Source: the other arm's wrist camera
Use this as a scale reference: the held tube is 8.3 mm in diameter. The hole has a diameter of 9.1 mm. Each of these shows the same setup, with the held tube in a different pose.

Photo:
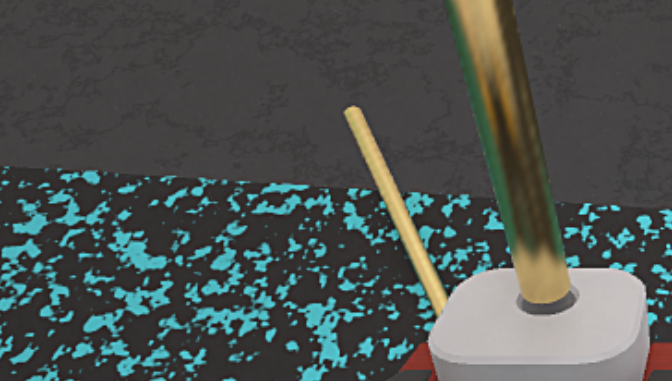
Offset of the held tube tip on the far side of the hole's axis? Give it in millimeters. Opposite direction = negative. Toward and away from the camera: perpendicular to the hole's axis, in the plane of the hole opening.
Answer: -0.1

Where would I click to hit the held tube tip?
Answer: (545, 287)

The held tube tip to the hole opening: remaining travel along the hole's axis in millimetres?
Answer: 2.3 mm

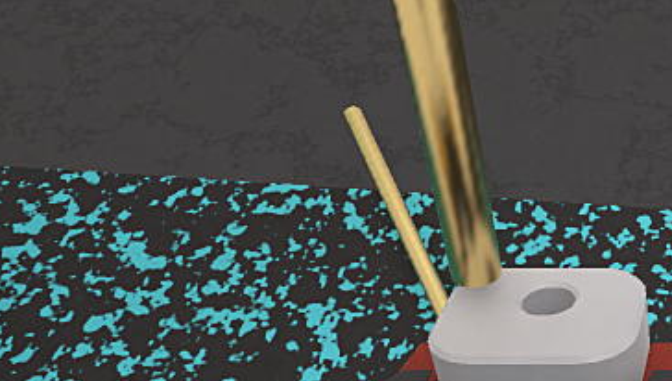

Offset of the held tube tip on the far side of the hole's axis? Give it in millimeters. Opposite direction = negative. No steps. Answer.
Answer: 6.6

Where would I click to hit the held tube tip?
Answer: (477, 274)

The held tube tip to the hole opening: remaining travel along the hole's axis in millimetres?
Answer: 3.0 mm

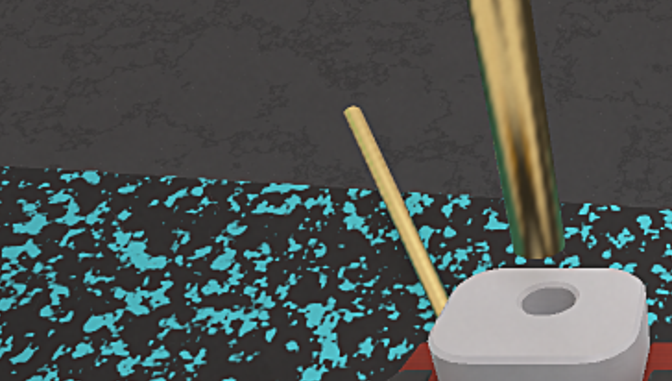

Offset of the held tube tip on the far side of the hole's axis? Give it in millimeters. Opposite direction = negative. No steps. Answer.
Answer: 0.0

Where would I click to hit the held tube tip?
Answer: (539, 246)

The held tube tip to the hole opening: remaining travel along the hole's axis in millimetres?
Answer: 10.1 mm
